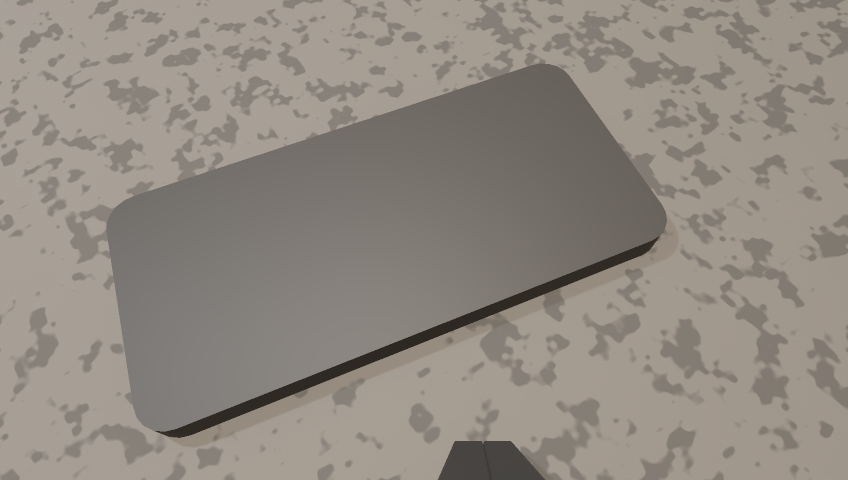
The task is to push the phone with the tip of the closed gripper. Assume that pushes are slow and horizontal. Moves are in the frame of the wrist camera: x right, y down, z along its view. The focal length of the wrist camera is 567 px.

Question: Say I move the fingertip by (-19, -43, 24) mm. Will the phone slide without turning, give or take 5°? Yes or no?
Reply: Yes
